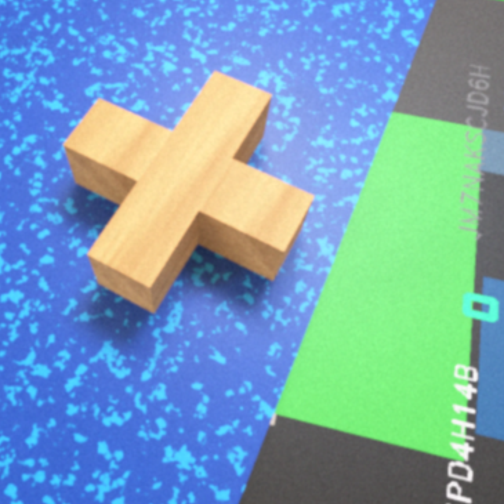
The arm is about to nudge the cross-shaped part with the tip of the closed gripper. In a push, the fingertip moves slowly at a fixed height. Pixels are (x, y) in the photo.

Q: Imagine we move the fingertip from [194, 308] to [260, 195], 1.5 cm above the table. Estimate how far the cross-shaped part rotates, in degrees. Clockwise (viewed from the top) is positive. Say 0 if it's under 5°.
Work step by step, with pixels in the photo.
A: In the photo, it goes mostly up.
The center of mass is at [185, 188].
The push's line passes right of the center of mass.
Pushing up, right of the center of mass, turns it counterclockwise.
Answer: -29
